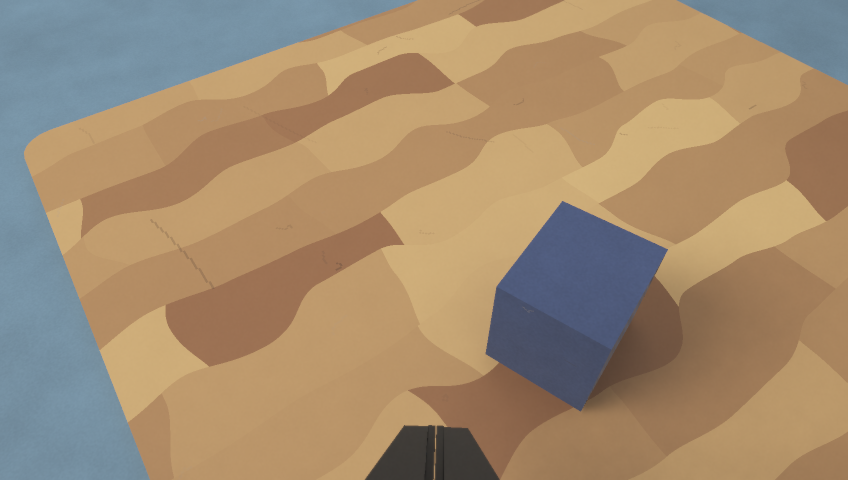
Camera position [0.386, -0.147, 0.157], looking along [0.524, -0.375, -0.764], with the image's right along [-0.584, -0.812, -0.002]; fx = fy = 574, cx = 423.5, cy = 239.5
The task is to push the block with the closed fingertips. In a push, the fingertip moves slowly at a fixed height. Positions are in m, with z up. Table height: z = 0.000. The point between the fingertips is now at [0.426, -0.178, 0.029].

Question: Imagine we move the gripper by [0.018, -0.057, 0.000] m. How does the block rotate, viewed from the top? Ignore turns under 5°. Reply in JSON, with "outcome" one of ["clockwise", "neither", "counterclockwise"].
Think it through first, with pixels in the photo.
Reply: The push goes from [435, 434] to [560, 265].
In the photo, it goes mostly up.
The center of mass is at [571, 304]. Projected to the push's height, it's at [579, 282].
The push's line passes left of the center of mass.
Pushing up, left of the center of mass, turns it clockwise.
Answer: {"outcome": "clockwise"}

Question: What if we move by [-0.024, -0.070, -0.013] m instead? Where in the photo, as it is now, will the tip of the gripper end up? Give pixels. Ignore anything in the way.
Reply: [697, 373]

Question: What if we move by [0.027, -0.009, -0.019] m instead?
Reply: [402, 366]

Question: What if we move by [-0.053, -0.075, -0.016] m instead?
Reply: [802, 456]
